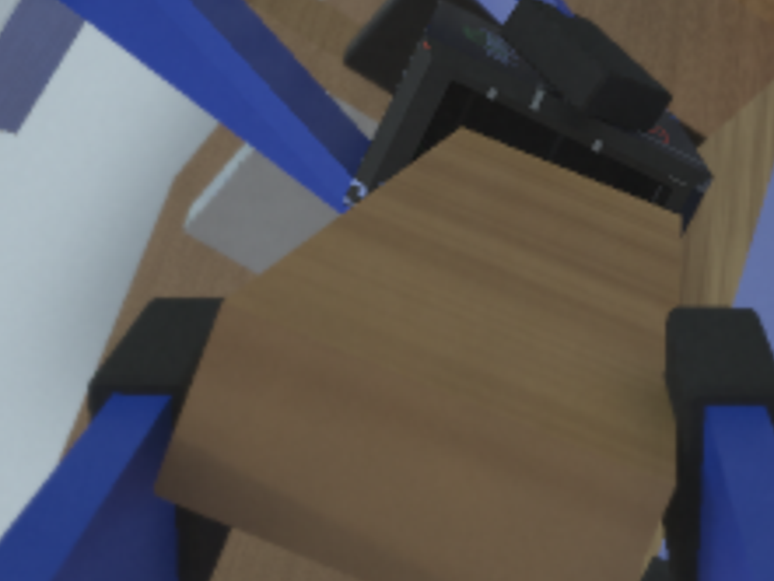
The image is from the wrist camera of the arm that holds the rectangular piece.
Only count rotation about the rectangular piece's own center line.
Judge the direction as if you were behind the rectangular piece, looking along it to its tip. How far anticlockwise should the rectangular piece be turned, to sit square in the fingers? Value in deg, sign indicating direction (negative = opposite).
21
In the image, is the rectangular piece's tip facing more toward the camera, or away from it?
away
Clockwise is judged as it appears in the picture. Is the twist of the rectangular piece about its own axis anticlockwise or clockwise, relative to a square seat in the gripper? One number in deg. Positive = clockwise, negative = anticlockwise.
21
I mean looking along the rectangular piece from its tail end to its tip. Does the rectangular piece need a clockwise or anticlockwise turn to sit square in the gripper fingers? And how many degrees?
anticlockwise, 21°
